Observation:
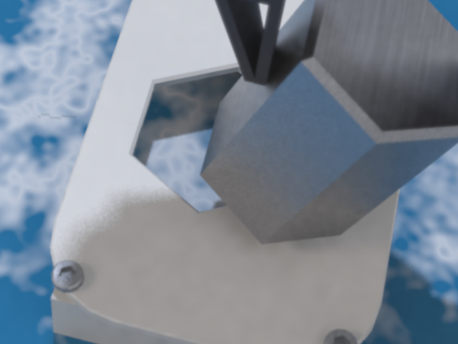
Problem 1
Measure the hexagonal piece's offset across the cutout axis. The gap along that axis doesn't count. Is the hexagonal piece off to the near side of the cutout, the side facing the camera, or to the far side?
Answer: near
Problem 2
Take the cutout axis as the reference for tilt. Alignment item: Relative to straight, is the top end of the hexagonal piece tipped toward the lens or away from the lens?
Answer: The top end is tipped 1.5° toward the lens.
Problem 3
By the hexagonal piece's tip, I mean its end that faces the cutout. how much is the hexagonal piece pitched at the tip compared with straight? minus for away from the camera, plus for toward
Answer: -1.5°
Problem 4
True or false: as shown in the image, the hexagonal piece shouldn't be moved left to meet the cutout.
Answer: False
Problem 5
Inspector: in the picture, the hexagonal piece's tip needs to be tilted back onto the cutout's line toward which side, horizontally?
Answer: Right
